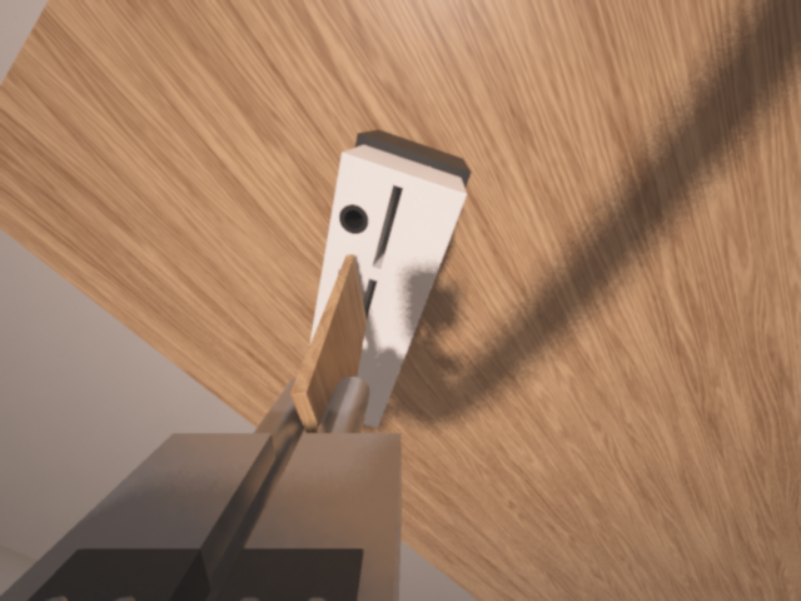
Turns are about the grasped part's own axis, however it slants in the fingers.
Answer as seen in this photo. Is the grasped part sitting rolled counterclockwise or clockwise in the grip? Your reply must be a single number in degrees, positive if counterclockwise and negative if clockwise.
4.1
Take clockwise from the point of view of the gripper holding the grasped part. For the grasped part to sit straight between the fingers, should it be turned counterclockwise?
no
